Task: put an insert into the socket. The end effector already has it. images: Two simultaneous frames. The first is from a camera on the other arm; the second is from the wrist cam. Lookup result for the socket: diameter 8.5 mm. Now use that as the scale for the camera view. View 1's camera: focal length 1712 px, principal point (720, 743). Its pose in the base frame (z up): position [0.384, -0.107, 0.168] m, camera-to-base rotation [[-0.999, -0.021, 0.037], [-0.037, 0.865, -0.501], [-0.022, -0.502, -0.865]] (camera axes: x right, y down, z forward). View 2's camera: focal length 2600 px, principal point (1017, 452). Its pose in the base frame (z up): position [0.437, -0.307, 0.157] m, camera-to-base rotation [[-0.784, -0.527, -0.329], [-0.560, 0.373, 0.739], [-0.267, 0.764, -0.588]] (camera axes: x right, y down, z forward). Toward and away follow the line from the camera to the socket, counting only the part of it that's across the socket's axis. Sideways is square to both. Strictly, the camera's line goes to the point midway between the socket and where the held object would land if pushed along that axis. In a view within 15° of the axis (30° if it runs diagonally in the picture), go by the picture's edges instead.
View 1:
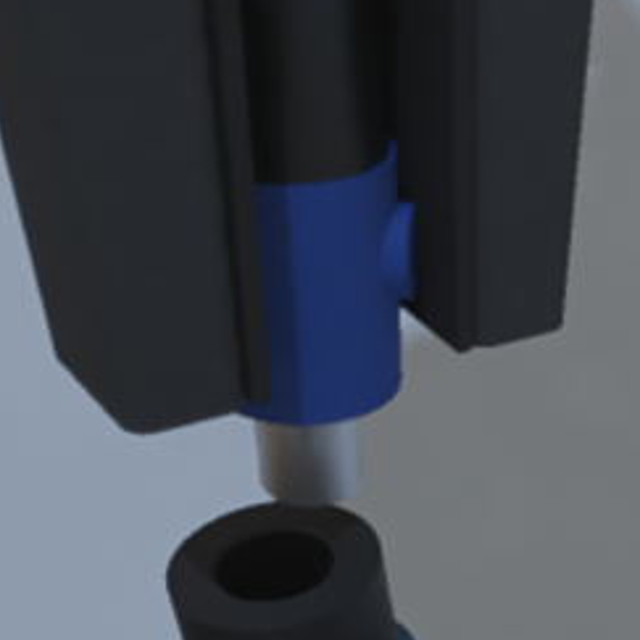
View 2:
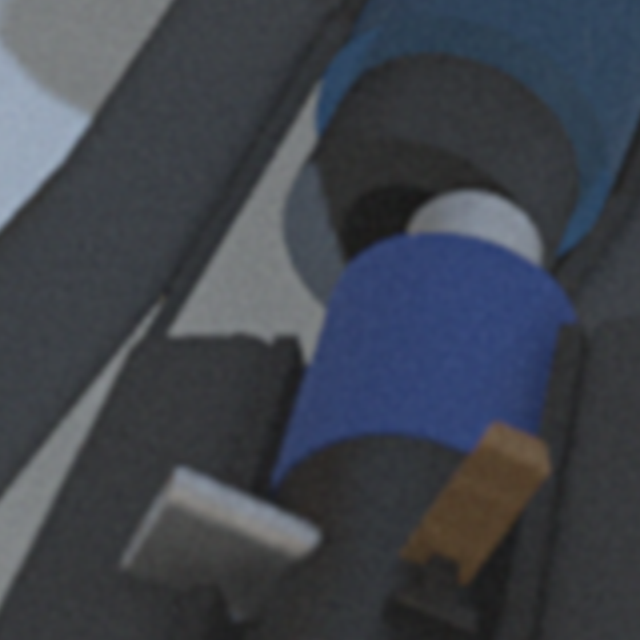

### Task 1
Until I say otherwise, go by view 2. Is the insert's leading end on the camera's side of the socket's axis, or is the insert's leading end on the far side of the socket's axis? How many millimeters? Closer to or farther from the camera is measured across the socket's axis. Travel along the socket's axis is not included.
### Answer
5.1 mm to the camera's side
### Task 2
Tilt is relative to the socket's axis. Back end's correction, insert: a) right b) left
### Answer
b
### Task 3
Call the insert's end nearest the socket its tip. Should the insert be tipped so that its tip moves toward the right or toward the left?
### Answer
Its tip should move toward the right.
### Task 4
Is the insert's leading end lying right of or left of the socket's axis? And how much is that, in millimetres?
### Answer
3.1 mm right
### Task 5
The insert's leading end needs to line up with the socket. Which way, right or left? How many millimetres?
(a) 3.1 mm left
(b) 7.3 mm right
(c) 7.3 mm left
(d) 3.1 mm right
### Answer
a
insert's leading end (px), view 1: (311, 480)
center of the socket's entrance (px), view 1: (274, 562)
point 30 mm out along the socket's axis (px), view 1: (179, 167)
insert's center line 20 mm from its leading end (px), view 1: (293, 219)
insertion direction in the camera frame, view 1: [0.01, 0.72, 0.69]
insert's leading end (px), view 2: (475, 244)
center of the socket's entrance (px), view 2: (412, 249)
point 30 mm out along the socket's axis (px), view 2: (242, 595)
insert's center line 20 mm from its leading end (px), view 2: (420, 472)
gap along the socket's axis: 3.3 mm
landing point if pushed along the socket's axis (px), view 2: (490, 211)
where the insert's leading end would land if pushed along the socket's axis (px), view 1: (319, 517)
